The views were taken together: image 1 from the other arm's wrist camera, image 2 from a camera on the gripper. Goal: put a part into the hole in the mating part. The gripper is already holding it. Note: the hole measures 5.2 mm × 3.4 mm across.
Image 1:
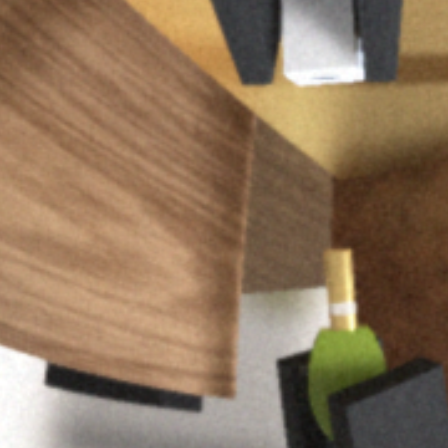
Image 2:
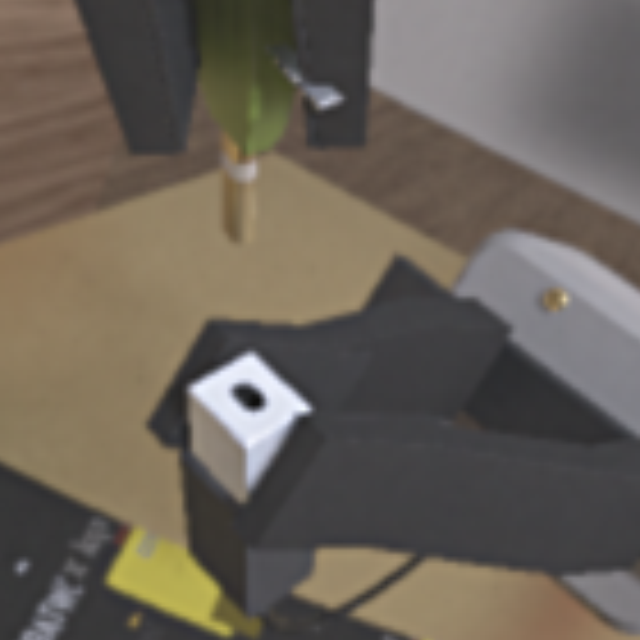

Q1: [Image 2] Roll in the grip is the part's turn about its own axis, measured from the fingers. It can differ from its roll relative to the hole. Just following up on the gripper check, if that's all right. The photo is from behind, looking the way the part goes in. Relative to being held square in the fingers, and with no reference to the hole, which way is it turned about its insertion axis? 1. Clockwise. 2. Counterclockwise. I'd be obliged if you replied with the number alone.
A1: 2

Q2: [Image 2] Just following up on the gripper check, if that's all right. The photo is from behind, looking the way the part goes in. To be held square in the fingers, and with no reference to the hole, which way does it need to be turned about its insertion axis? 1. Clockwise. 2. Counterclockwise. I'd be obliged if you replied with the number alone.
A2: 1

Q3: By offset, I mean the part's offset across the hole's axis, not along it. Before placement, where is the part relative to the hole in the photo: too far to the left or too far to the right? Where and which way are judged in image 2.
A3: It's too far to the left.

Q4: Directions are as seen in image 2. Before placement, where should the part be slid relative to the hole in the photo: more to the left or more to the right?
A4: It should be slid more to the right.

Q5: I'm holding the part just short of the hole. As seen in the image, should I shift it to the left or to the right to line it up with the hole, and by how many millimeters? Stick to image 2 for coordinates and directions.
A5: To the right, 1 mm
